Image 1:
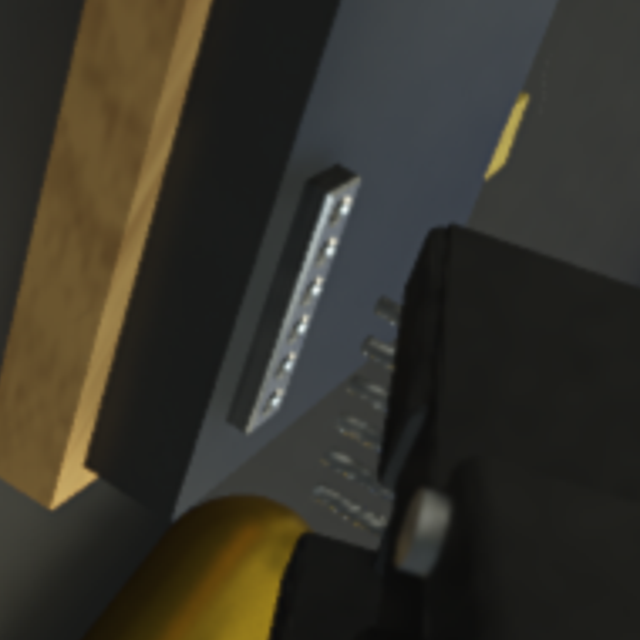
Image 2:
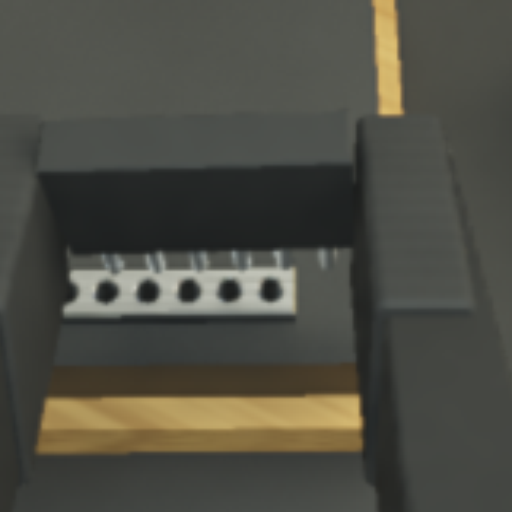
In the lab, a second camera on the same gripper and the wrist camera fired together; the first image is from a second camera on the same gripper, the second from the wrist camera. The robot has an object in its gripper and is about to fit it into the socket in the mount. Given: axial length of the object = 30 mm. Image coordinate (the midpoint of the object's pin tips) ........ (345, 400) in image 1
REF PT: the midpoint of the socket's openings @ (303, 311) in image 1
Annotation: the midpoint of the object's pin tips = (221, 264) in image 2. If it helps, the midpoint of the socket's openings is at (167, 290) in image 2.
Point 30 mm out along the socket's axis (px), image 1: (549, 457)
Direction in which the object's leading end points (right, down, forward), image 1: [-0.87, -0.46, 0.21]
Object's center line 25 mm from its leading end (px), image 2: (198, 163)
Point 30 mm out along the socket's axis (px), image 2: (142, 176)
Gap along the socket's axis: 7.9 mm
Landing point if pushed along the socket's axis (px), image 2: (224, 290)
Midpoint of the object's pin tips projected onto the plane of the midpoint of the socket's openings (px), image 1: (284, 363)
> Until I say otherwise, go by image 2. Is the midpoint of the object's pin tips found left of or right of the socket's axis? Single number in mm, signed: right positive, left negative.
6.9
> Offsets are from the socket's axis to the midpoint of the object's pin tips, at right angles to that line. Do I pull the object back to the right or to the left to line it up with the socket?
left
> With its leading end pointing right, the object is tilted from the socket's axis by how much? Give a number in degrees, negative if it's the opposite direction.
2
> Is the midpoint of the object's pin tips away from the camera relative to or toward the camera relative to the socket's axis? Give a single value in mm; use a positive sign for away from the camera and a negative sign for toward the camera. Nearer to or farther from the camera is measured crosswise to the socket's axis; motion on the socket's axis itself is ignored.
-1.6
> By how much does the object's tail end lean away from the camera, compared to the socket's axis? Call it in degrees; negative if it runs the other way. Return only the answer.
0
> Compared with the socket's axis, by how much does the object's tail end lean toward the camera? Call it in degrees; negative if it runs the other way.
0
